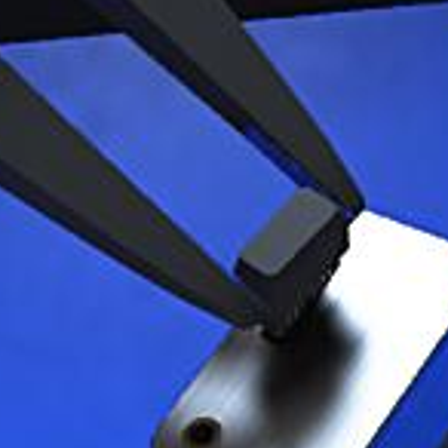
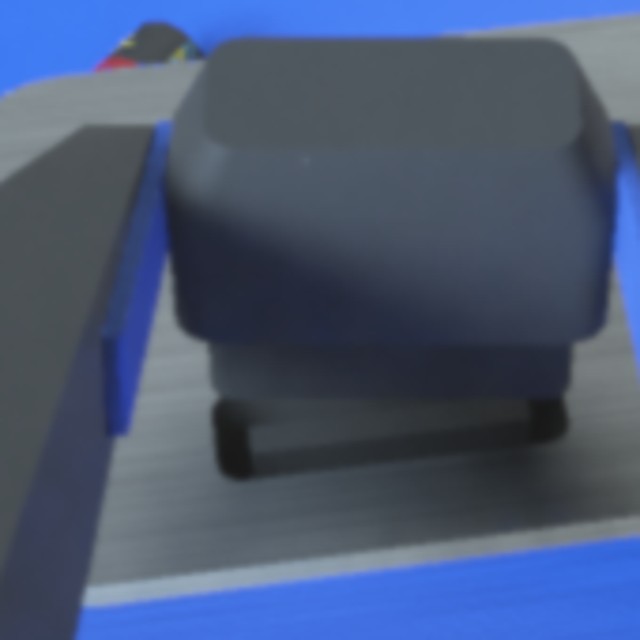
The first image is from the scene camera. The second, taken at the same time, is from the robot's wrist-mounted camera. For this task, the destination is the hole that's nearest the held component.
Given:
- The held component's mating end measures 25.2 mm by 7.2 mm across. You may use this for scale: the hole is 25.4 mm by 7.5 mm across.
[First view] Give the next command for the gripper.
Swing the held component's tail end 4 deg left and 7 deg away from the camera, pivoting on its leading end. Roll it 8 deg counterclockwise, as seen from its tail end. Move the held component 0.7 mm left and 1.2 mm away from the camera. Then slide it straight in.
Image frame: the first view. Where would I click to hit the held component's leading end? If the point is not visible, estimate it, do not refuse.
x=298, y=291
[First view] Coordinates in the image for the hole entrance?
x=299, y=302
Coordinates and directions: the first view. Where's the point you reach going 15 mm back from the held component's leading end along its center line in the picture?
x=292, y=256
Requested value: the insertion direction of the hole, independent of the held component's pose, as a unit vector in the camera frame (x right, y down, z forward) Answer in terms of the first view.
[0.21, 0.58, 0.79]
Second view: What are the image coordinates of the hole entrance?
x=389, y=417
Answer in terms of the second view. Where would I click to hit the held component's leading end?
x=390, y=361
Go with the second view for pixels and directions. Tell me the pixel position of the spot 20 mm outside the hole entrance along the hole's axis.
x=388, y=253
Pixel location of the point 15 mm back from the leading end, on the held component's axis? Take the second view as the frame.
x=391, y=210
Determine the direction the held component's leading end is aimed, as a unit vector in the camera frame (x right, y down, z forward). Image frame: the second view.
[0.00, 0.74, 0.68]
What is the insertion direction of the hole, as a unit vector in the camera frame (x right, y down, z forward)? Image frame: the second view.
[0.00, 0.63, 0.77]
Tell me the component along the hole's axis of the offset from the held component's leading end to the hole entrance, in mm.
5.1 mm
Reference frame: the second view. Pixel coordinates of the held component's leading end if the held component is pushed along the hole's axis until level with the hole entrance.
x=391, y=400
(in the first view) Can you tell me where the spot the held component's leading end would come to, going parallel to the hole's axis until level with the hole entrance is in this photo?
x=303, y=304
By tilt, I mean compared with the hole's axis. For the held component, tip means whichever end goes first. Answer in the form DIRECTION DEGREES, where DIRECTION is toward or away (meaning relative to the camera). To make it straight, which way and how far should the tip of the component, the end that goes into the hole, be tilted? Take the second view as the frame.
away 8
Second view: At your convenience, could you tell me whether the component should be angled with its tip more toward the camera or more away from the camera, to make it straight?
Away
